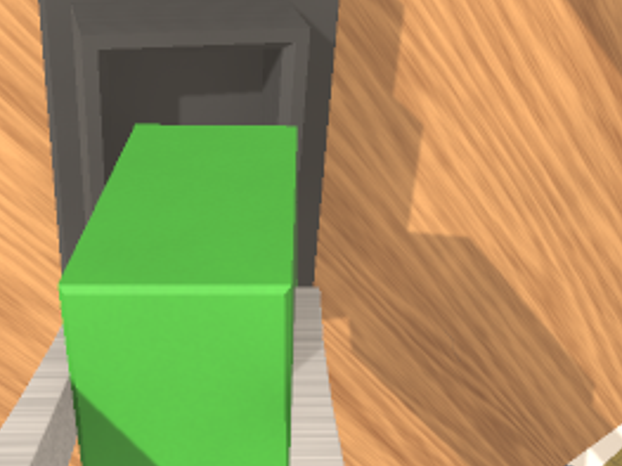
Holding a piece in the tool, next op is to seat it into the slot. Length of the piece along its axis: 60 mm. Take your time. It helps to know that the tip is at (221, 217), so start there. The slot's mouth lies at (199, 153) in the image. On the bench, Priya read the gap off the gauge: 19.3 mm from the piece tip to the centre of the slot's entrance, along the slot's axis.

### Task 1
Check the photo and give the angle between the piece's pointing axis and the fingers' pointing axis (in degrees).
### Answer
0°

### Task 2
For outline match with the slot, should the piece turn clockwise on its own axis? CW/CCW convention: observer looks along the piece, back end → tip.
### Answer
yes

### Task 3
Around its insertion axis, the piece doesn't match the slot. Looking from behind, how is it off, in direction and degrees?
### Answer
Counter-clockwise by 3°

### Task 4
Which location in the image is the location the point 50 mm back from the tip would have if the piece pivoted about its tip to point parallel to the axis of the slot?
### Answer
(298, 393)

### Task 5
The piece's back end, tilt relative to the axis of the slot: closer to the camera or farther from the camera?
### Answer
closer

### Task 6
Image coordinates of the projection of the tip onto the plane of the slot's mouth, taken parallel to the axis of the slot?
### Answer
(199, 168)

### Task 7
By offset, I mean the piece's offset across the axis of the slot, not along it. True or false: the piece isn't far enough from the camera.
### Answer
False

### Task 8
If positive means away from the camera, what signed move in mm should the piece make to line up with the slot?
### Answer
-3 mm
